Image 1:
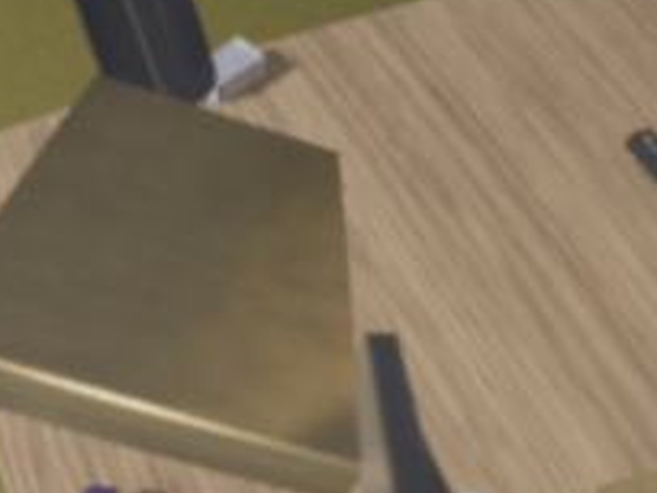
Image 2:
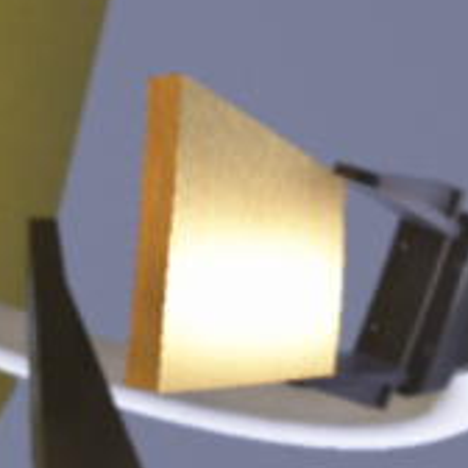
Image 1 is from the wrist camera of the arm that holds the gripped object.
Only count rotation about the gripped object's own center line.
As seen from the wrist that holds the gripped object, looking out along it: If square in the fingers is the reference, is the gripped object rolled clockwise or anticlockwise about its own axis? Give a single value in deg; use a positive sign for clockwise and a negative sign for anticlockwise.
+18

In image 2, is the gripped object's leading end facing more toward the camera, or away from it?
toward

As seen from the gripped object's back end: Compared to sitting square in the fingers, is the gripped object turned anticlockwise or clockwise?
clockwise
